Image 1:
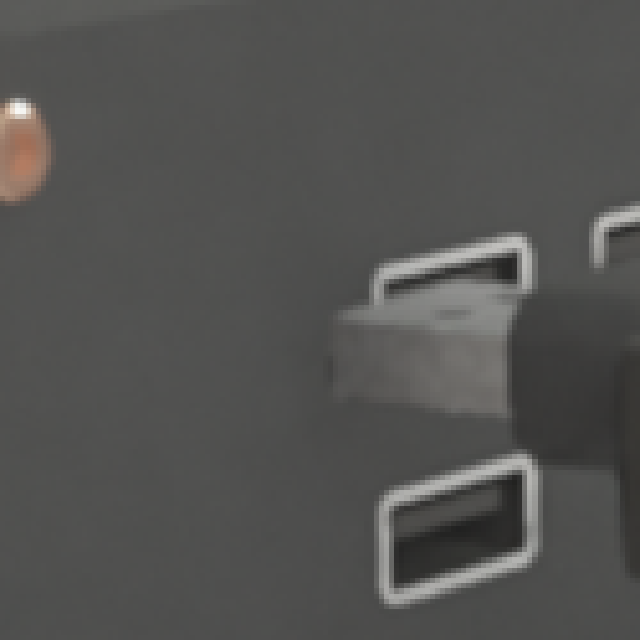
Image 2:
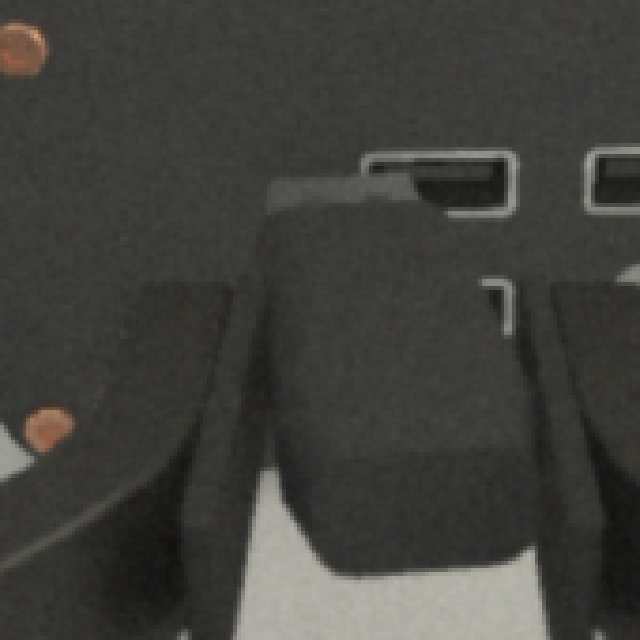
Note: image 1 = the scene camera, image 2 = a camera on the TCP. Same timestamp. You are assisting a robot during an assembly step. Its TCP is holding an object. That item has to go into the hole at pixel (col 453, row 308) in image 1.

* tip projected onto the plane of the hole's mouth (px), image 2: [338, 187]
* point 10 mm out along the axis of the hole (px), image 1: [599, 326]
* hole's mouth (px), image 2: [438, 184]
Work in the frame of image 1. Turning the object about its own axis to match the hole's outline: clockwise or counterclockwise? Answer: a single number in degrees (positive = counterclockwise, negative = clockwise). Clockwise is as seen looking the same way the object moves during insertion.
0
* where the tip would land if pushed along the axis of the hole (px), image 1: [350, 333]
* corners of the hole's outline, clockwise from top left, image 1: [379, 279], [521, 246], [523, 335], [382, 371]
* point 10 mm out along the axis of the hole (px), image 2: [450, 230]
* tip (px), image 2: [339, 200]
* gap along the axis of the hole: 3 mm
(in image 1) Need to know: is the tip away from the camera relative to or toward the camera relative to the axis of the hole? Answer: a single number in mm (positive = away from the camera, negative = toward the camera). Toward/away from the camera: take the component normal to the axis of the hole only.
-9
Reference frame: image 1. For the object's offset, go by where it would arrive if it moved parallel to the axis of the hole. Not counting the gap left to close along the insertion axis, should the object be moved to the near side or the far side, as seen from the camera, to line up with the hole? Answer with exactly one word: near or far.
far
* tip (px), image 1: [393, 339]
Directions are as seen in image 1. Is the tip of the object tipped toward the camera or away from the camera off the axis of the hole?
toward
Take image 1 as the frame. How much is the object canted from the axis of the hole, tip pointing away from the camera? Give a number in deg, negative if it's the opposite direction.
-4
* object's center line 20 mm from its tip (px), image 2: [367, 300]
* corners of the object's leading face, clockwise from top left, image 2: [268, 178], [408, 171], [408, 220], [269, 228]
